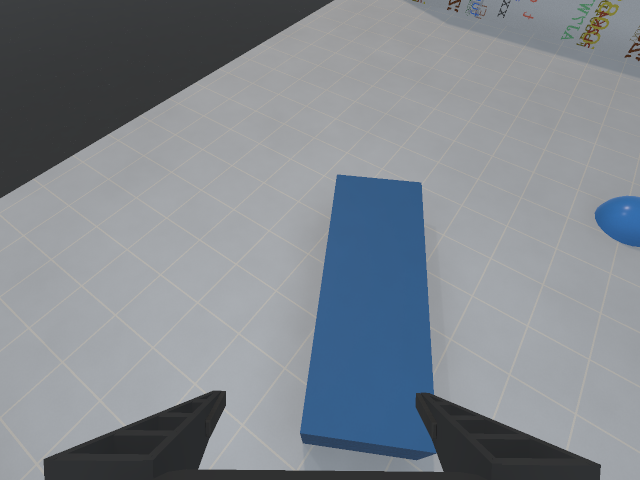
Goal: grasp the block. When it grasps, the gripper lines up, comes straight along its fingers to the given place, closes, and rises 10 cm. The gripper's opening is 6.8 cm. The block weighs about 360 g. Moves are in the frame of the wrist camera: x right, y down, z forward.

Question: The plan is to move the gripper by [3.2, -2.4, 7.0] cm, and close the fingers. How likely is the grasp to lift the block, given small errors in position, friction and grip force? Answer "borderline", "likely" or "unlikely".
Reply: borderline

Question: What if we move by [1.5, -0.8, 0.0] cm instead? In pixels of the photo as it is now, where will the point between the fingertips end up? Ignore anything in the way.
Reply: [362, 375]

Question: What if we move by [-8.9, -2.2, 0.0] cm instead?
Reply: [73, 338]

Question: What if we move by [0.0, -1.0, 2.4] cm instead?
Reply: [320, 349]

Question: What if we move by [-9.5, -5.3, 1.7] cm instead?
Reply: [89, 251]

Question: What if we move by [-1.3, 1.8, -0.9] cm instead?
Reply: [281, 463]

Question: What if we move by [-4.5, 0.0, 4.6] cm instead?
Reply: [229, 356]

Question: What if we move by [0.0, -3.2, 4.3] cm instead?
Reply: [320, 292]

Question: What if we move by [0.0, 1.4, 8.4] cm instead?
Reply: [320, 358]
